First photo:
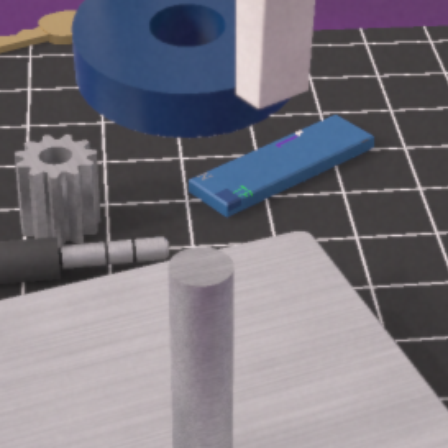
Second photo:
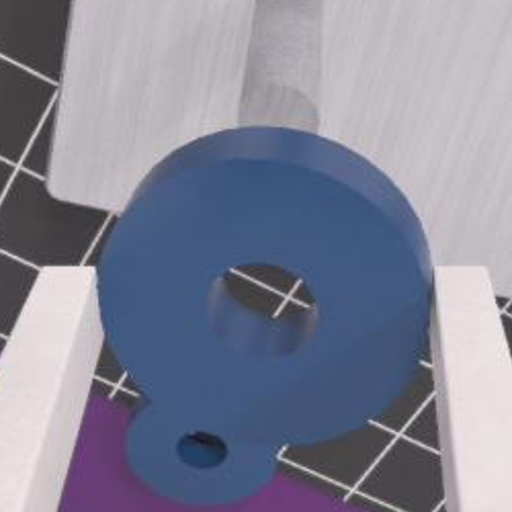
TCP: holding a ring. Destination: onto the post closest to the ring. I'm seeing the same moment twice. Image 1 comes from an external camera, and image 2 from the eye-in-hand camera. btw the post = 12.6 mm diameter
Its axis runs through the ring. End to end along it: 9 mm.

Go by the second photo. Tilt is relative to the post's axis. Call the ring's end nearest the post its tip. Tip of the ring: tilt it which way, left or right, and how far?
6° to the left
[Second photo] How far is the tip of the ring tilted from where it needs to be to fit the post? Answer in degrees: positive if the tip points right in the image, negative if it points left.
+6°
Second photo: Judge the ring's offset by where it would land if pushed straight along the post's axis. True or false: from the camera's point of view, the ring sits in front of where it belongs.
True
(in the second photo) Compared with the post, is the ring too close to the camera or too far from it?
Too close
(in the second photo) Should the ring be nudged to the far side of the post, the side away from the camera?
Yes
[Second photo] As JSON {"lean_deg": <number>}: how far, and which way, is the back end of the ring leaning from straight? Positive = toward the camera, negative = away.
{"lean_deg": 4}
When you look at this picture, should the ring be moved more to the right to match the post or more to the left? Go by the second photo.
left
